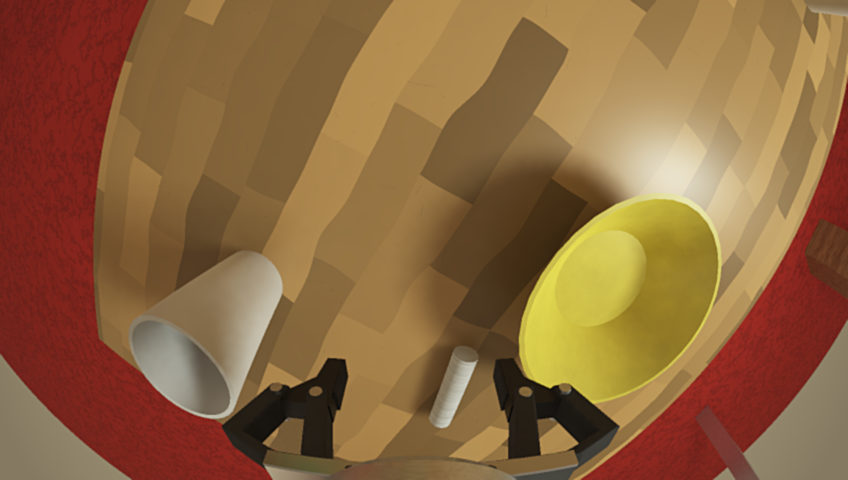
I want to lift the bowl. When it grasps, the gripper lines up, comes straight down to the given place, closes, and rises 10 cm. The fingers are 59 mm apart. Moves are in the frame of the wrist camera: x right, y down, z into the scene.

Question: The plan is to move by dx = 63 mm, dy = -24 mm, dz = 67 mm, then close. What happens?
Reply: It swings in the fingers, since they grip too far from its center of mass.

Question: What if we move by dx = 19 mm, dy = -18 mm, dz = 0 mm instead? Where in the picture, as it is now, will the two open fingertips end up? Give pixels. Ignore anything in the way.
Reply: [393, 326] and [541, 323]

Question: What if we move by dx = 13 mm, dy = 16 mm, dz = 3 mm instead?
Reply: [382, 400] and [520, 397]
